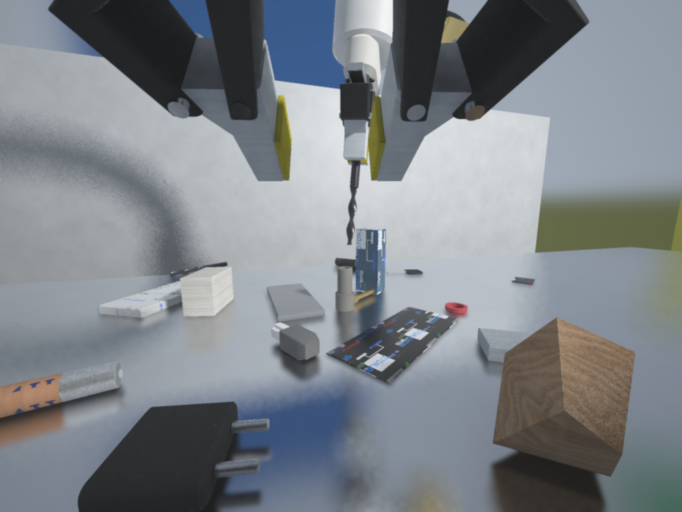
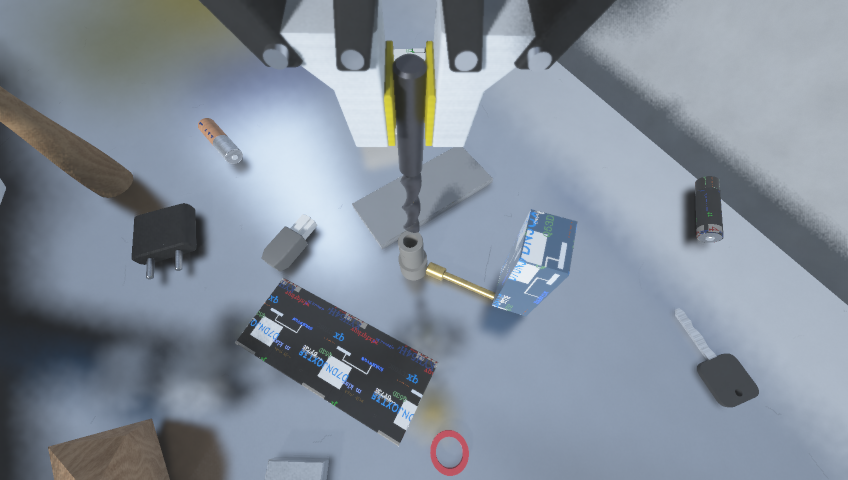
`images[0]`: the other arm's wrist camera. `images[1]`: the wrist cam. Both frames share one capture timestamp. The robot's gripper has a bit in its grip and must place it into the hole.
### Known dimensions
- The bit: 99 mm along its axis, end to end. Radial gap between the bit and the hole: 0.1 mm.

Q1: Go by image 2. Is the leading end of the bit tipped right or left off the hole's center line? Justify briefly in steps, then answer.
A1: Leading end at (411, 228)
50 mm back along its center line: (410, 175)
If it were straight, that would be at (403, 167)
The difference has a component of 5.9 px right
At about 2.58 px/mm, that's 5.9 / 2.58 = 2.3 mm
Its back end leans asin(2.3 / 50) = 3° that way, so its leading end points left
Answer: left
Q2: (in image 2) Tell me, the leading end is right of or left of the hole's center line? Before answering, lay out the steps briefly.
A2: Leading end at (411, 228), hole at (410, 240)
Gap along the axis ≈ 22.9 mm
Pushed straight in, it lands at (413, 247)
Its miss has a component of 2.4 px right
Scale that way ≈ 1.7 px/mm
Offset = 2.4 / 1.7 = 1.4 mm
Answer: right
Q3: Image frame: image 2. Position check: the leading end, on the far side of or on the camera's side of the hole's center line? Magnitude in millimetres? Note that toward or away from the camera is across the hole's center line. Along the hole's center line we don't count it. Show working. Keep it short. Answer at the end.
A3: Image 2: leading end at (411, 228), hole at (410, 240)
Image 1: leading end at (349, 244), hole at (344, 267)
Let g be the gap along the axis, d the offset away from image 2's camera, and s the offset to the right in image 2
s ≈ 1.4 mm
In image 2 it looks 6.2 mm out along the axis: 0.45 g + 0.89 d - 0.01 s = 6.2
In image 1 it looks 22.7 mm out along the axis: 0.98 g + 0.02 d + 0.2 s = 22.7
Solving: g = 23.0 mm, d = -4.6 mm
Answer: camera's side, 4.6 mm
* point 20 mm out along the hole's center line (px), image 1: (344, 247)
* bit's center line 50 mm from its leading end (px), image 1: (353, 193)
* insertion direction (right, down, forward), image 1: [0.00, 0.99, 0.16]
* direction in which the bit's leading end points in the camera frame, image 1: [-0.08, 0.99, 0.12]
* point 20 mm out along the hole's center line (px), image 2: (408, 224)
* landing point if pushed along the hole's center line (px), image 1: (349, 267)
